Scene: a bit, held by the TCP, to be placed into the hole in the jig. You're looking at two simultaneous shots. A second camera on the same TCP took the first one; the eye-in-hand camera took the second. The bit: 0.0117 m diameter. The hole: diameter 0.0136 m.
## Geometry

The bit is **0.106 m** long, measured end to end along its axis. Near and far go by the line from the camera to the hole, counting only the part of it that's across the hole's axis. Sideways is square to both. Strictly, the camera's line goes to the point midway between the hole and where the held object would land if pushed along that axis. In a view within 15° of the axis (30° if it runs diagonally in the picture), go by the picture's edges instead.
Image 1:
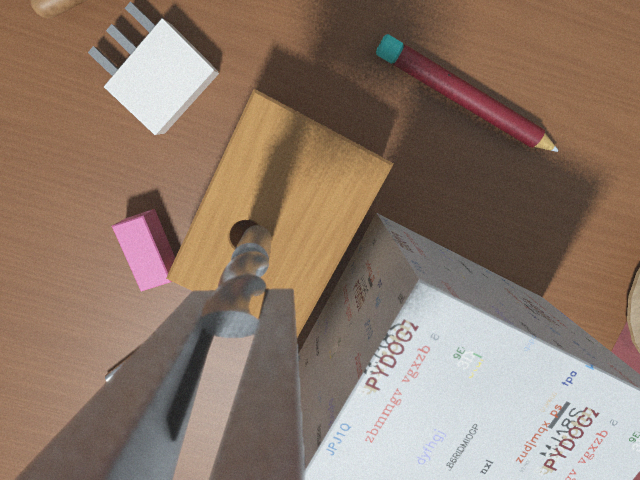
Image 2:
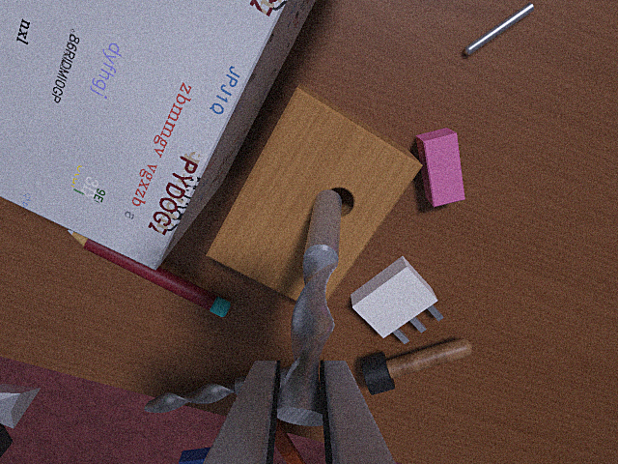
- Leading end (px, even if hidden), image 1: [257, 239]
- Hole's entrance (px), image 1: [246, 236]
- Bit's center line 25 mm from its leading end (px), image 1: [253, 249]
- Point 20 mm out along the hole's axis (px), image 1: [238, 250]
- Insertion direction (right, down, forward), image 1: [-0.01, -0.26, 0.97]
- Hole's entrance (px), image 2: [338, 203]
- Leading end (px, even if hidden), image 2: [328, 201]
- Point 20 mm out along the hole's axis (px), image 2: [341, 220]
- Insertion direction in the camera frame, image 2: [0.00, -0.39, 0.92]
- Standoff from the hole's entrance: 1 mm
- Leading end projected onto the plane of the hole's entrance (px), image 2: [328, 200]
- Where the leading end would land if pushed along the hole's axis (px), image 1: [257, 238]
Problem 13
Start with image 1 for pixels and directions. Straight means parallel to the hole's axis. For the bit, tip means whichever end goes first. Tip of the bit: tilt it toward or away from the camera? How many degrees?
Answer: Toward, 7°
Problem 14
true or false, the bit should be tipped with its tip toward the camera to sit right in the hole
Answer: true
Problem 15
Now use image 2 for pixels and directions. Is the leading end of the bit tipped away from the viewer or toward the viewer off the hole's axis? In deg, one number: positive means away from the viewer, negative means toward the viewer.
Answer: -5
